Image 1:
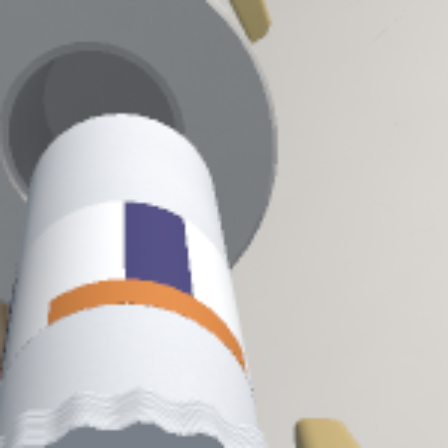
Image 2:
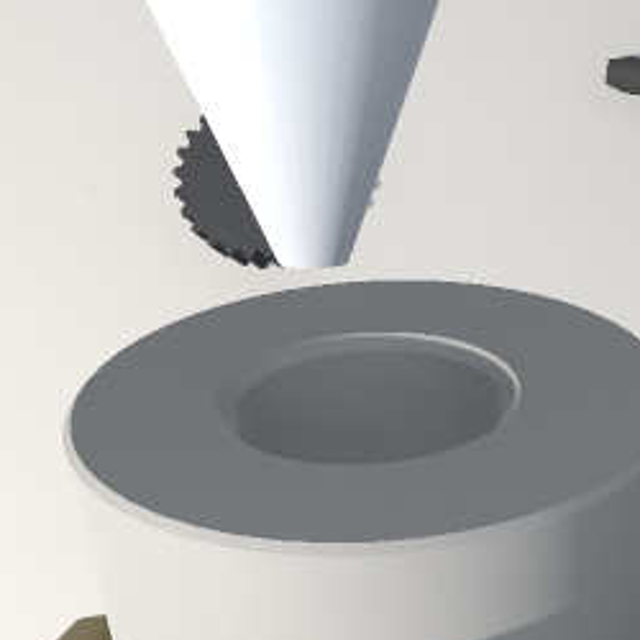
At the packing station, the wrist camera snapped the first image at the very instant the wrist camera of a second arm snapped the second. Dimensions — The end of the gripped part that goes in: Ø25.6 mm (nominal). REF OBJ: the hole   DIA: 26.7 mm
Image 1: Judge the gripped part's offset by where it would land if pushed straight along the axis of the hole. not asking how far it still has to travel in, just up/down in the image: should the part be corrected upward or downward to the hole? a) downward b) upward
b

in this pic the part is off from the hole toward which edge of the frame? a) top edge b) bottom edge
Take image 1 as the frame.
b

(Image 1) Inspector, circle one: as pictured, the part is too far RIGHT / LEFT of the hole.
Right

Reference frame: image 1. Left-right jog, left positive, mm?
5.3 mm

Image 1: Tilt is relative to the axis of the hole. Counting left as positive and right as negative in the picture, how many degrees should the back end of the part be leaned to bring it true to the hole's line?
3°

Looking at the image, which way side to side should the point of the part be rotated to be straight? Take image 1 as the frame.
Right

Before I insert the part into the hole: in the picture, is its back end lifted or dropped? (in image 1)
Dropped

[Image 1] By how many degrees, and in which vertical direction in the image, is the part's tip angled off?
9° up
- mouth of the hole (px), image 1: (92, 138)
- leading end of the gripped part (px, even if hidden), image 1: (121, 155)
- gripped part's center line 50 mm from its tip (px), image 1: (123, 279)
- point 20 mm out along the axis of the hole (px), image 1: (81, 156)
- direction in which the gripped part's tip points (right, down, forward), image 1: [-0.09, -0.49, 0.87]
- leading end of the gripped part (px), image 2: (314, 262)
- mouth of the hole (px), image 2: (368, 391)
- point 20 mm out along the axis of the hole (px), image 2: (350, 183)
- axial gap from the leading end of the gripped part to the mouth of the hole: 11.8 mm
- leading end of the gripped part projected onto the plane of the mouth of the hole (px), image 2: (326, 378)
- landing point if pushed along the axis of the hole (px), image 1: (125, 145)

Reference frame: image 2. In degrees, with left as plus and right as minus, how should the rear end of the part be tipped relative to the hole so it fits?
+2°

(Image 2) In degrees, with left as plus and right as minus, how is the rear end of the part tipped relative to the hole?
-2°
